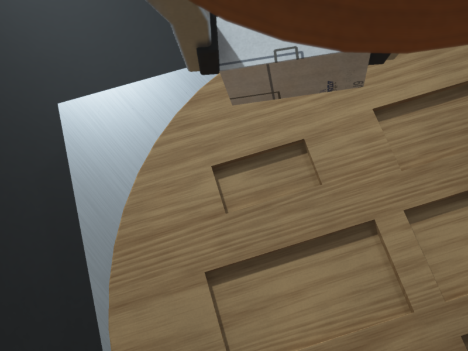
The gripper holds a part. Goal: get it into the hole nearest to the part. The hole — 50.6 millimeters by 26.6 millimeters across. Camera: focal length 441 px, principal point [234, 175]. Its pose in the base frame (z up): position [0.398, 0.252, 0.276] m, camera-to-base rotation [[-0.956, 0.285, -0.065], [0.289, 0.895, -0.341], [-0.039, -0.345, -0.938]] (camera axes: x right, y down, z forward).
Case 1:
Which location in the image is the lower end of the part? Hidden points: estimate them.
[293, 71]
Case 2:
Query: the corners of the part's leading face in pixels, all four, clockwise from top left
[228, 57], [354, 37], [363, 87], [232, 105]
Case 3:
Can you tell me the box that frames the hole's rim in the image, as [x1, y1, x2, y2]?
[211, 138, 322, 213]
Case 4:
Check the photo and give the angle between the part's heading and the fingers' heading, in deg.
12
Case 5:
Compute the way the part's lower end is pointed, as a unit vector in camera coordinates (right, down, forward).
[0.17, 0.31, 0.93]
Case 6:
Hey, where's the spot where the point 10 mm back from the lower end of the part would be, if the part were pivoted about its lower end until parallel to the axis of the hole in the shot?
[296, 53]
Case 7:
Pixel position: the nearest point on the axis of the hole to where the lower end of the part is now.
[273, 88]
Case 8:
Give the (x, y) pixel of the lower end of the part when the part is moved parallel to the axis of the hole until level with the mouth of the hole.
[279, 163]
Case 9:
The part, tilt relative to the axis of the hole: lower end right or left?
right
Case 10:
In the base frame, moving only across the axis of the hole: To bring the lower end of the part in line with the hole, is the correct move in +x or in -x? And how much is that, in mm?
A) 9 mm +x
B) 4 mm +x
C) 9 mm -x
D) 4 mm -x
A
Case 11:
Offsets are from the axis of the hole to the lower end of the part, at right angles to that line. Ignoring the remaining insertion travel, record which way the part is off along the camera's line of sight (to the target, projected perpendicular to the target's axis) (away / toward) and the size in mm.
Away, 7 mm
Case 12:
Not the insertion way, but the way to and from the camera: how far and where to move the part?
7 mm closer to the camera
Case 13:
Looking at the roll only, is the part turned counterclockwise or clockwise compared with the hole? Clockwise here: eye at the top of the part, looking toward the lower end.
clockwise
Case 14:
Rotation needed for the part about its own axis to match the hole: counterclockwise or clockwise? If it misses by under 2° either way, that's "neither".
counterclockwise
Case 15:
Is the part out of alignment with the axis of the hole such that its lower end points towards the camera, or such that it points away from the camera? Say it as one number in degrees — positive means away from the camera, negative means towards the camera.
3
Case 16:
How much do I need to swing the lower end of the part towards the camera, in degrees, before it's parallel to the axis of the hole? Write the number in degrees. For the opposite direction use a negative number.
3
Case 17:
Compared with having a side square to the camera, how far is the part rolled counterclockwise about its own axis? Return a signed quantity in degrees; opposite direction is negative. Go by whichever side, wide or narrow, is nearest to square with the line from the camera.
2
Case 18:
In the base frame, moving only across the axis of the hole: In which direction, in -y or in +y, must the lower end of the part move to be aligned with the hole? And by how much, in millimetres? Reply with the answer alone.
4 mm +y
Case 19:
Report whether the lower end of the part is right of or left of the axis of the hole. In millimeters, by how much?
6 mm right
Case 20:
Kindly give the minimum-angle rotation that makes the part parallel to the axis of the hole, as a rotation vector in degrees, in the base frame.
[-1, -8, 0]
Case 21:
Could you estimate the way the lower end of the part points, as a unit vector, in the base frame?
[-0.14, 0.01, -0.99]
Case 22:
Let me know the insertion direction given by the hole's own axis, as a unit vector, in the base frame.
[0.00, 0.00, -1.00]
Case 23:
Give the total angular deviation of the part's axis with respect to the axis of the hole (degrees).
8
